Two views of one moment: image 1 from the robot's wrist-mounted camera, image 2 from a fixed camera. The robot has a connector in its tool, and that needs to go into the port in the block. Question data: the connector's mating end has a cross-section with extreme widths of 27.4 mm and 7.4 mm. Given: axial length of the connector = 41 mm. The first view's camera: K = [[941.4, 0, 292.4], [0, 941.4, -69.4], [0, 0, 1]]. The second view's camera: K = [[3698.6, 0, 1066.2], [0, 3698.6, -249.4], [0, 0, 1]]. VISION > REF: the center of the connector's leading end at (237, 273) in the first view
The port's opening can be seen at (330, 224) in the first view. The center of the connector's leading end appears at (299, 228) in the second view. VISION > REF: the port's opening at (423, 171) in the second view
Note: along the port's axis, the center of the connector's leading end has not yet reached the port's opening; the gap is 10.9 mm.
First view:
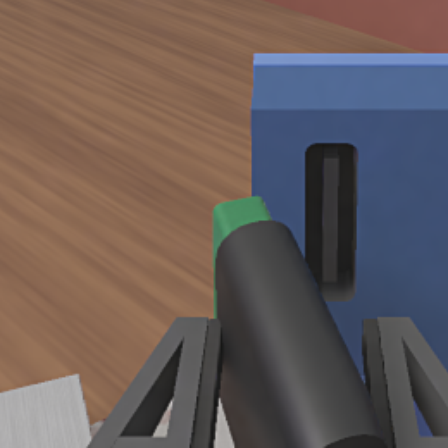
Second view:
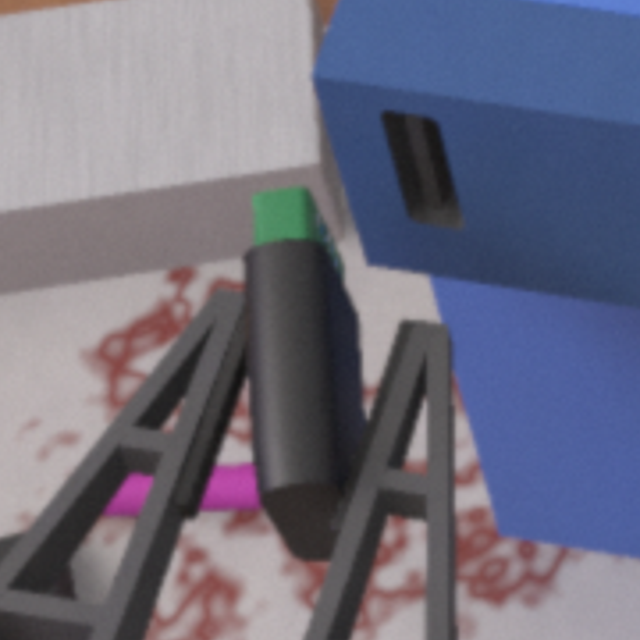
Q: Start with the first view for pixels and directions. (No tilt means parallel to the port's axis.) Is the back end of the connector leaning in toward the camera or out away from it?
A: away

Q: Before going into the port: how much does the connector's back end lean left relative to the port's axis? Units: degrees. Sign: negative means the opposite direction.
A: -19

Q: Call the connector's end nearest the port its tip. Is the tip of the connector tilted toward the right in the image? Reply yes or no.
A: no

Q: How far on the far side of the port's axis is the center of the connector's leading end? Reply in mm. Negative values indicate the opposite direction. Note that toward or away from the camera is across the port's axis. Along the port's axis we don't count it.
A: 1.3

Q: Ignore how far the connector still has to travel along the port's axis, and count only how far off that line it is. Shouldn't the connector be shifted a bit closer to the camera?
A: Yes

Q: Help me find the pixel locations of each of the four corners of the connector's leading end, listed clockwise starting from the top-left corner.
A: (212, 203), (263, 193), (260, 336), (213, 347)

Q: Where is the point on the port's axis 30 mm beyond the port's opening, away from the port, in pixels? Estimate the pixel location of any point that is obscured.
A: (340, 356)

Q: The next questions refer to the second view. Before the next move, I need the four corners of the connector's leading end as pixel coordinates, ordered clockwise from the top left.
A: (250, 192), (308, 184), (345, 263), (290, 271)

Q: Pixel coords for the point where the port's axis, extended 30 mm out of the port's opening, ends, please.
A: (357, 365)

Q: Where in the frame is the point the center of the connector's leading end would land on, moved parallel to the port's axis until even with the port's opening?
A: (323, 160)

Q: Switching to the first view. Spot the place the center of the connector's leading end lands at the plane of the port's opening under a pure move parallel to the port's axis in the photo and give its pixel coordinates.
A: (241, 230)

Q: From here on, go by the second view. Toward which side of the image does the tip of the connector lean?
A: Left

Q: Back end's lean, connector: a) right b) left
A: a

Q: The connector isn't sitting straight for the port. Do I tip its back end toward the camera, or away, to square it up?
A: Toward

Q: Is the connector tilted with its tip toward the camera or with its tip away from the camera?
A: It's tilted 3° with its tip toward the camera.
